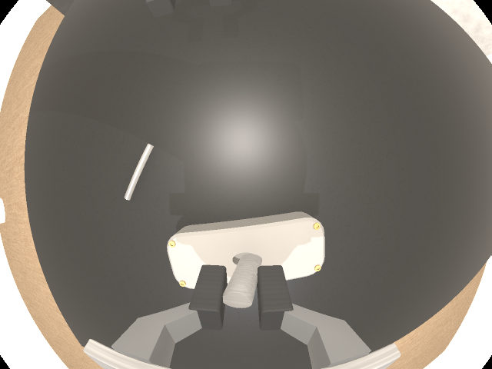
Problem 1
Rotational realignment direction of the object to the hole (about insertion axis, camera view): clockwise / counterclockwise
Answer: counterclockwise

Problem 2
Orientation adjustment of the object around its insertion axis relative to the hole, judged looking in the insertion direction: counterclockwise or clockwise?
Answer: counterclockwise

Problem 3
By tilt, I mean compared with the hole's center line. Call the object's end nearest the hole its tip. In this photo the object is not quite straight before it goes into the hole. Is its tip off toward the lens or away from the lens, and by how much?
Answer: Toward the lens, 3°

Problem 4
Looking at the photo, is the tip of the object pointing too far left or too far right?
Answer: It's pointing too far right.

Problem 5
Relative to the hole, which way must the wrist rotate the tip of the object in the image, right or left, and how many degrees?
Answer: Left, 10 degrees

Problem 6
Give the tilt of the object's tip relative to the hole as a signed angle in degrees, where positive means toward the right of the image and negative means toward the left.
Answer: +10°

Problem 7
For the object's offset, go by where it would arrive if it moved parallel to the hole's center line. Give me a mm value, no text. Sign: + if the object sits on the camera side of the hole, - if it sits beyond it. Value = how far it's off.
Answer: 1

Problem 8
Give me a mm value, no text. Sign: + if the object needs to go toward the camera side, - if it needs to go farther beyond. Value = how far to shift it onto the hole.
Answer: -1

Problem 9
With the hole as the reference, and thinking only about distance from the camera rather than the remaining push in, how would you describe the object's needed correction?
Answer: Further from the camera

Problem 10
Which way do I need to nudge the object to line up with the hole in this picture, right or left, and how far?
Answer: Left, 4 mm
